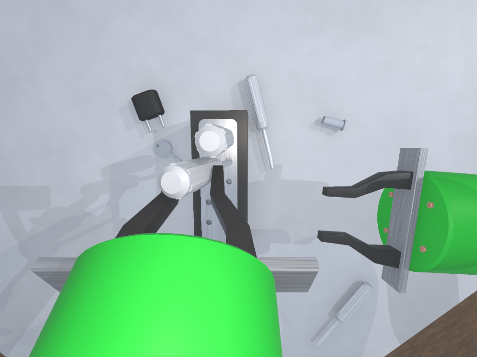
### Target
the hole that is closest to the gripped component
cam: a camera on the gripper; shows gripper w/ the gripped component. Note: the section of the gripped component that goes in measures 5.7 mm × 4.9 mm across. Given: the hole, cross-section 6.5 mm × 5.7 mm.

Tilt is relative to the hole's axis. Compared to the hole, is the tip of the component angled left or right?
Right.

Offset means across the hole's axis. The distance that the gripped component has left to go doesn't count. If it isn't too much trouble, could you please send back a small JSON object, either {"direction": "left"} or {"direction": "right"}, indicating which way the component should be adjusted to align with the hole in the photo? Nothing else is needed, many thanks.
{"direction": "left"}

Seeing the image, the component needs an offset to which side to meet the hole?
The left

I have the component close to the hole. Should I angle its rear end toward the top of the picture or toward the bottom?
Bottom

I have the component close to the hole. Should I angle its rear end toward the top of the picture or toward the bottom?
Bottom
